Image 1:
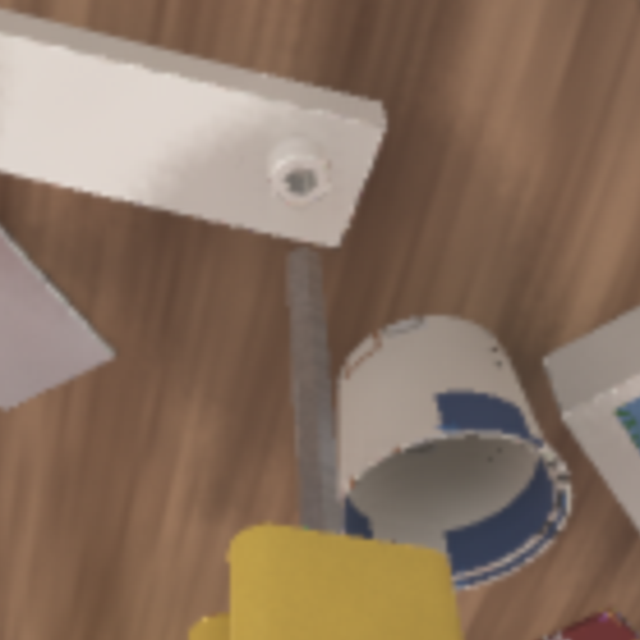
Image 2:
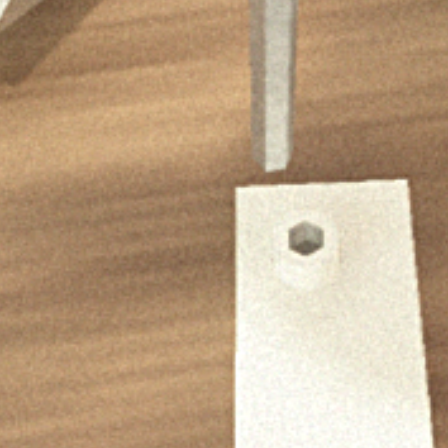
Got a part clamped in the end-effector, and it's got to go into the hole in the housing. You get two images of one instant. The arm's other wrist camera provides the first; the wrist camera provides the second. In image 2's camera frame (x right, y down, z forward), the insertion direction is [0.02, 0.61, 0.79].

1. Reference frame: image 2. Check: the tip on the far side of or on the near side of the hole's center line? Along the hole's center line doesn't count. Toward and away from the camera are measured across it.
near side
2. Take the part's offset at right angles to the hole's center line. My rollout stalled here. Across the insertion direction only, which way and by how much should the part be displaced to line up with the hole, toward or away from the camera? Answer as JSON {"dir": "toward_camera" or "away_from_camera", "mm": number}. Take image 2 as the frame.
{"dir": "away_from_camera", "mm": 2}
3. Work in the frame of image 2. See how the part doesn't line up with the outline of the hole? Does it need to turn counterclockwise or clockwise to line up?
counterclockwise
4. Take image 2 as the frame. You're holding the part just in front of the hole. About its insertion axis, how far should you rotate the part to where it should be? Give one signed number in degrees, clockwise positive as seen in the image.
-20.1°
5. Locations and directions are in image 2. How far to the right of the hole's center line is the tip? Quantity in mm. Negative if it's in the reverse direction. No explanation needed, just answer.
-3
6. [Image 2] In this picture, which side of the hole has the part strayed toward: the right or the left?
It has strayed toward the left.
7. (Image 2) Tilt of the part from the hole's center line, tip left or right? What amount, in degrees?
3.1 degrees left
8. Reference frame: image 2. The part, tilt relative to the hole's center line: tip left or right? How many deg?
3.1 degrees left
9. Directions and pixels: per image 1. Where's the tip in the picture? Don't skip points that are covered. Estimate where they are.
(303, 258)
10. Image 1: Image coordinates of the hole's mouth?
(300, 181)
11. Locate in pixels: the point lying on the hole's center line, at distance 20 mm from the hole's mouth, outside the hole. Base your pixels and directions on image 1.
(309, 255)
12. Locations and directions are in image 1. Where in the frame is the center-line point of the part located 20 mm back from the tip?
(309, 356)
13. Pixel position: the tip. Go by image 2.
(272, 155)
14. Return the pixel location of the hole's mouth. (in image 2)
(305, 238)
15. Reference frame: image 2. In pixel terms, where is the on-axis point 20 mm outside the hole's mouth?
(301, 163)
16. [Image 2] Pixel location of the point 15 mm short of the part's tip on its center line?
(273, 83)
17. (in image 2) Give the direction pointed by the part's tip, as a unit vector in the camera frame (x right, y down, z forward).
[-0.03, 0.61, 0.79]
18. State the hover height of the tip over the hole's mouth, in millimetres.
26
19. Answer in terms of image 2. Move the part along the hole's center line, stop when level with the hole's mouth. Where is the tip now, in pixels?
(282, 255)
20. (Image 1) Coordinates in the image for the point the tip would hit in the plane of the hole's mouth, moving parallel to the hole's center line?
(292, 161)
